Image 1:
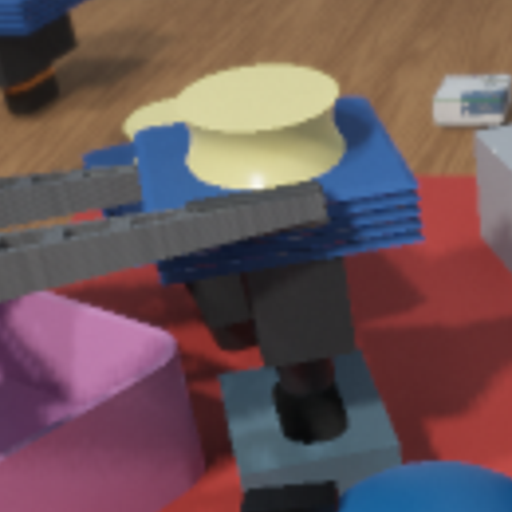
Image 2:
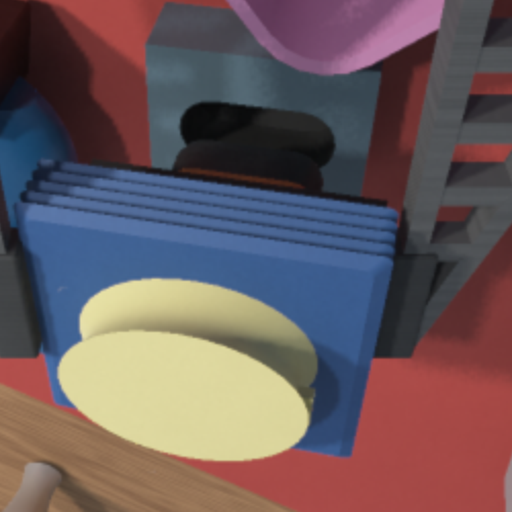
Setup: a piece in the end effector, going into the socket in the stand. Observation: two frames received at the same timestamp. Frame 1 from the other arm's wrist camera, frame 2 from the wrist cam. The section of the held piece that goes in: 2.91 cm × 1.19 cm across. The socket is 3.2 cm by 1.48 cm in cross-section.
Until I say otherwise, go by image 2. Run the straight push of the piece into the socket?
Yes. It's lined up and straight, so guide it straight in.
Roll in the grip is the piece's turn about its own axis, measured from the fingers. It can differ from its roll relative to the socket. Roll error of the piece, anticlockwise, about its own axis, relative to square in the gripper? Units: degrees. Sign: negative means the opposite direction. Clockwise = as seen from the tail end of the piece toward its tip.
0.0
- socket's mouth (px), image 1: (309, 406)
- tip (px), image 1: (302, 364)
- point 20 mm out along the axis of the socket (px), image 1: (295, 324)
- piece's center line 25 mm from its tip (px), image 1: (283, 255)
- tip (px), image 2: (249, 169)
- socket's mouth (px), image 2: (256, 137)
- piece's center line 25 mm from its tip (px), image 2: (223, 257)
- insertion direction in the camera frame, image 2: [0.22, -0.72, 0.66]
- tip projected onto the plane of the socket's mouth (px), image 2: (259, 137)
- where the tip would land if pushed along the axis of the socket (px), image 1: (309, 405)
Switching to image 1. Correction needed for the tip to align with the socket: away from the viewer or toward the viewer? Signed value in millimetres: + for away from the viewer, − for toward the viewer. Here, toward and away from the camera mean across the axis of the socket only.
-0.6
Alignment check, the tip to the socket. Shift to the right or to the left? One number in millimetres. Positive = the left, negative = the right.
0.0
